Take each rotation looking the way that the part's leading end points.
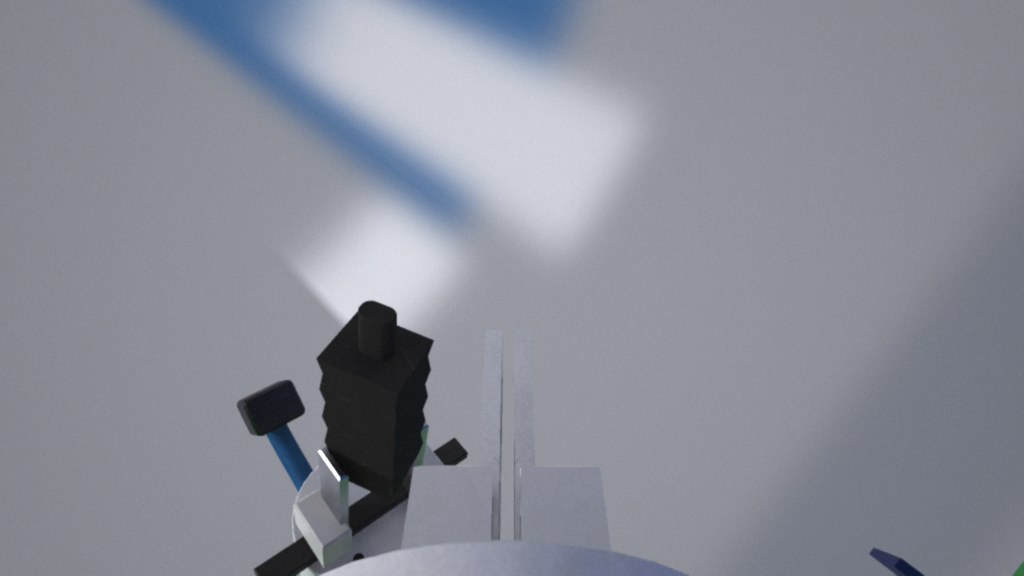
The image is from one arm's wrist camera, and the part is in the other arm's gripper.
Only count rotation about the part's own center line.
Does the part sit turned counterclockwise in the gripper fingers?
no

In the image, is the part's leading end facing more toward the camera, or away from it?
toward
